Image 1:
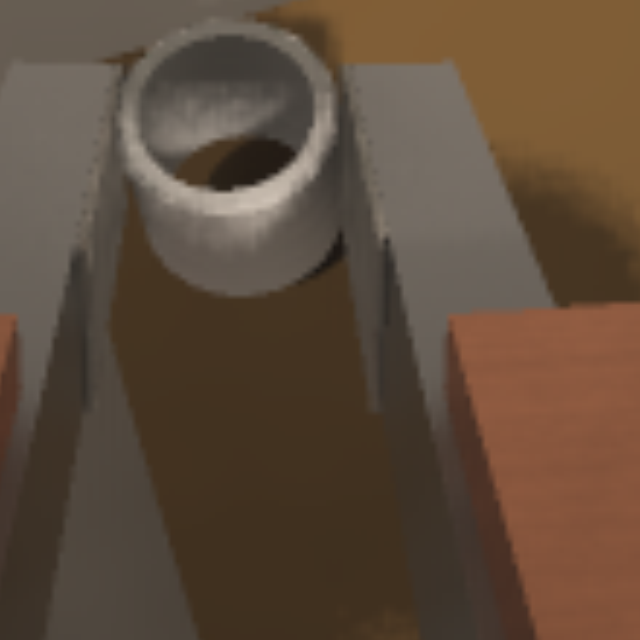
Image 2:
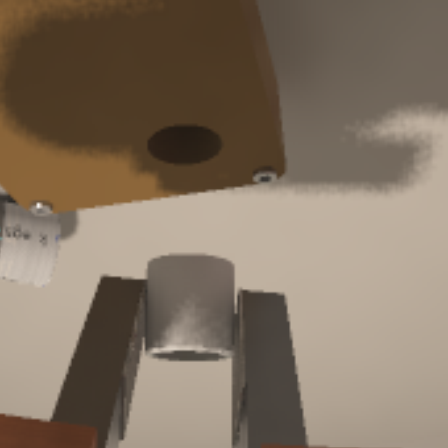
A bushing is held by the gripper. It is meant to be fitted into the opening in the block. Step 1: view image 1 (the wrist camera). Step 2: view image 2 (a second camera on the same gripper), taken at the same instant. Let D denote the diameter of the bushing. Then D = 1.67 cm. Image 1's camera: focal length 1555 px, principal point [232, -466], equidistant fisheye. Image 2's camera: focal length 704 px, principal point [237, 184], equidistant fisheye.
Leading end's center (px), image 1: [243, 204]
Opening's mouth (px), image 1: [281, 207]
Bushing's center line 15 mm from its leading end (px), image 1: [228, 125]
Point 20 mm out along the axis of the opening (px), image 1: [261, 147]
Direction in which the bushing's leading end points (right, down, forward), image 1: [0.08, 0.75, 0.66]
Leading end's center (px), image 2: [190, 266]
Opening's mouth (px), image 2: [184, 145]
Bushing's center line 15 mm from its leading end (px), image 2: [189, 343]
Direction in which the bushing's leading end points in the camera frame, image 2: [0.00, -0.93, 0.37]
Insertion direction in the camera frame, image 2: [-0.06, -0.88, 0.48]
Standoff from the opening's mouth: 33 mm
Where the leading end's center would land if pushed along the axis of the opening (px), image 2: [186, 121]
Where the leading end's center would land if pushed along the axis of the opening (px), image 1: [281, 295]
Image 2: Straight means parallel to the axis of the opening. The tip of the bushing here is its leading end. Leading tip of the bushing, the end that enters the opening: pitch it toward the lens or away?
Away
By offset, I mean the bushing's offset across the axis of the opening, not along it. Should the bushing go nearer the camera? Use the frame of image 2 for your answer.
No
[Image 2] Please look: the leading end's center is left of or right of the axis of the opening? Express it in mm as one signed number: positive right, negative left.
1
